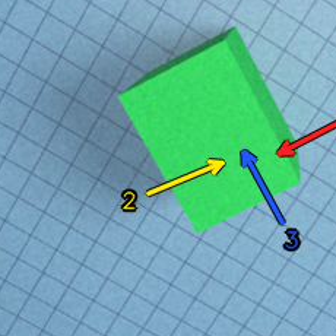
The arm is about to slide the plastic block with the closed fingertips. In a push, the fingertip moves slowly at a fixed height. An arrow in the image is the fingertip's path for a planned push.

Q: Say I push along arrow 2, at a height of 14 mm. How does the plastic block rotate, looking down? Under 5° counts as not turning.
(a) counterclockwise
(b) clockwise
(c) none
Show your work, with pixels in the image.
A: The push goes from [148, 193] to [222, 162].
In the image, it goes mostly right.
The center of mass is at [217, 123]. Projected to the push's height, it's at [220, 116].
The push's line passes below the center of mass.
Pushing right, below the center of mass, turns it counterclockwise.
Answer: a
